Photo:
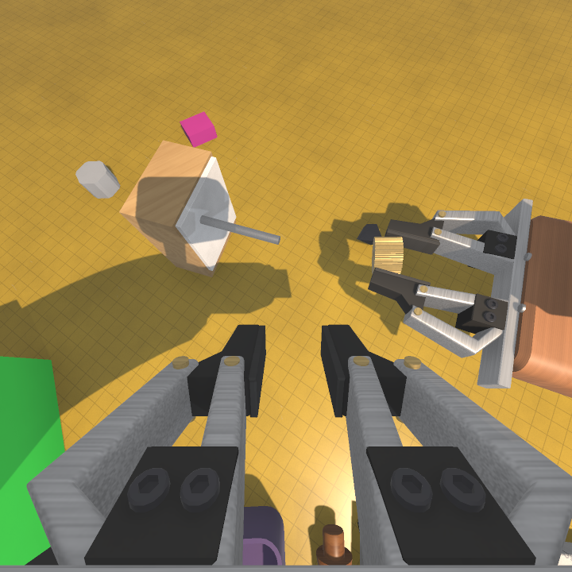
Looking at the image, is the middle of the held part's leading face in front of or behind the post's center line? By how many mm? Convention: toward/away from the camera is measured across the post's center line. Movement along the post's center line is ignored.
Hard to tell from this view: probably between 8.0 mm in front and 9.0 mm behind. I'd look again from closer, or from another side.
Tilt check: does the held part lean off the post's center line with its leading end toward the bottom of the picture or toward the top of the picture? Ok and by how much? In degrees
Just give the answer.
down, 15 deg
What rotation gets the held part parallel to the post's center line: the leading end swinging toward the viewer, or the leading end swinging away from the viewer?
toward
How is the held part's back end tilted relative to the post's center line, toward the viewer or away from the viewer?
toward
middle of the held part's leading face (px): (373, 256)
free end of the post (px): (279, 240)
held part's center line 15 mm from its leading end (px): (396, 256)
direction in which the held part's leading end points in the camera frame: [-0.97, -0.04, 0.24]
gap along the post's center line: 67.9 mm
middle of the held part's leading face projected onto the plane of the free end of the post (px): (282, 231)
